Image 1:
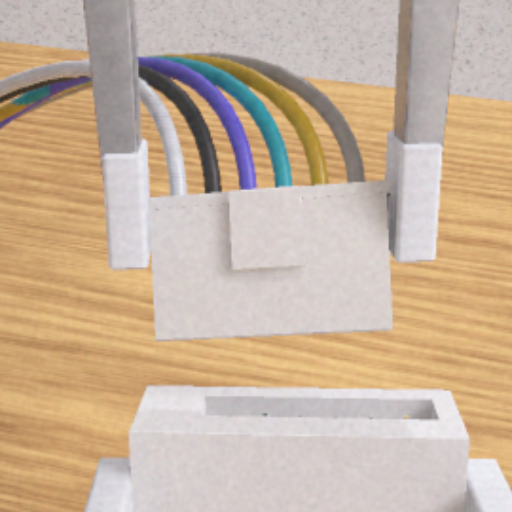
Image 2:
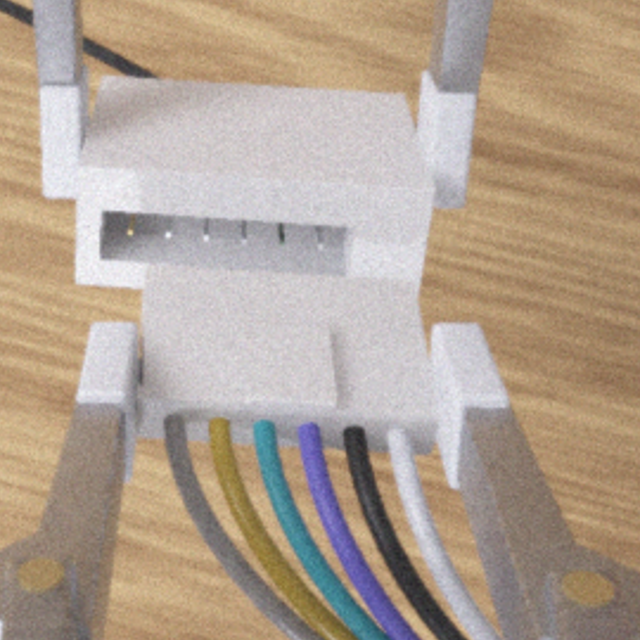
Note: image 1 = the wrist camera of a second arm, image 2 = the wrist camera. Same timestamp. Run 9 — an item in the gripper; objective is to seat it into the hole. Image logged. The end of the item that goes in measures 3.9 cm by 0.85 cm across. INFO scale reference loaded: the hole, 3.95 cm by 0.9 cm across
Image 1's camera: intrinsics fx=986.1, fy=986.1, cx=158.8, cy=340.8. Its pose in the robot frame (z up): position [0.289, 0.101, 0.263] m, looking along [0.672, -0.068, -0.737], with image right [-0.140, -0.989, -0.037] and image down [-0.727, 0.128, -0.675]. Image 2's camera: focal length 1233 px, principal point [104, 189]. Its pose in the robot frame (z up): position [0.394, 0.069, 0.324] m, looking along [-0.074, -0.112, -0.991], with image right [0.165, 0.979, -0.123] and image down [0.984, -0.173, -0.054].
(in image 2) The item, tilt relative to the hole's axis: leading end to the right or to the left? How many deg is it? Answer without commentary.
left, 1 degree

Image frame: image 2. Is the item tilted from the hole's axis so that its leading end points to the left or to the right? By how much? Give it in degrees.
left, 1 degree

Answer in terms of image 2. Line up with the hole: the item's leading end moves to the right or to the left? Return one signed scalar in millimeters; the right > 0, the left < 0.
-8

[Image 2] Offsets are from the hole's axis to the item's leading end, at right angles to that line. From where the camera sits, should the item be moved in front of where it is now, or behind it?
in front

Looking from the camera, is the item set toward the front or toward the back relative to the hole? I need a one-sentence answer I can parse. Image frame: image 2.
It is set toward the back.

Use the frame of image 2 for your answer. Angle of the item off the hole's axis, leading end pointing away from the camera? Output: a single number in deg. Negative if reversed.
-18

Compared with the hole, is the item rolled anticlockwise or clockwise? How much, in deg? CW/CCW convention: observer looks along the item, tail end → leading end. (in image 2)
clockwise, 2 degrees

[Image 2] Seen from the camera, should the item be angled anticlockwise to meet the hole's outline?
Yes

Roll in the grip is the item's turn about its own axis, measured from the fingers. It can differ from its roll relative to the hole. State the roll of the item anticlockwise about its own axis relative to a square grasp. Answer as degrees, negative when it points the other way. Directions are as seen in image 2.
-7

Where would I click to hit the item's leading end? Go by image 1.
[273, 335]

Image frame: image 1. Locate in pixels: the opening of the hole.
[317, 407]

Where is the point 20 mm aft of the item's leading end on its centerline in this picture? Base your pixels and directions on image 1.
[267, 217]

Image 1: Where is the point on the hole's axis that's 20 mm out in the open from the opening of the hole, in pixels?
[319, 295]

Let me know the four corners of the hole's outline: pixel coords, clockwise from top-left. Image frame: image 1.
[205, 395], [432, 399], [439, 419], [200, 415]

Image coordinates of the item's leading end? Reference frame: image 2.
[275, 290]

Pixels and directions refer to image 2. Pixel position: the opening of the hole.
[224, 244]

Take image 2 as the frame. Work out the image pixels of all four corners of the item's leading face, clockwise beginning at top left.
[145, 262], [413, 279], [401, 317], [141, 301]

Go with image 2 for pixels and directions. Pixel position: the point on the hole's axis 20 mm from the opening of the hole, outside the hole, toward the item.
[224, 311]

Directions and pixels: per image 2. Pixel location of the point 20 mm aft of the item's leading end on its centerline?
[284, 401]

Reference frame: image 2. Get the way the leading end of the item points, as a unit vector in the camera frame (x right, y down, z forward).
[0.04, -0.69, 0.72]

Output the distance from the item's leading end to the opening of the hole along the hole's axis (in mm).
13 mm

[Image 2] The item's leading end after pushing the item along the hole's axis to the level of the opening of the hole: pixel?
[273, 248]

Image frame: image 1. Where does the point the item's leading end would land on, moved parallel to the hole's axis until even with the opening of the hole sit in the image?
[273, 406]
